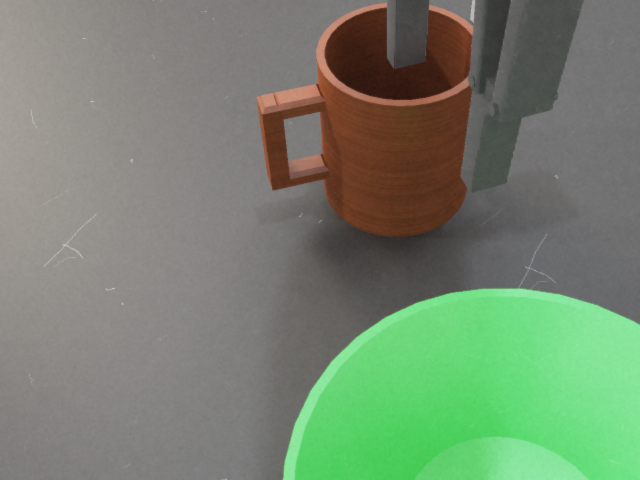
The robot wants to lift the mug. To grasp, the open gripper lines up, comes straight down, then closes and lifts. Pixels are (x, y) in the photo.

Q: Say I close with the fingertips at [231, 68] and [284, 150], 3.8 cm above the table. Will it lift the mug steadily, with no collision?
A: No
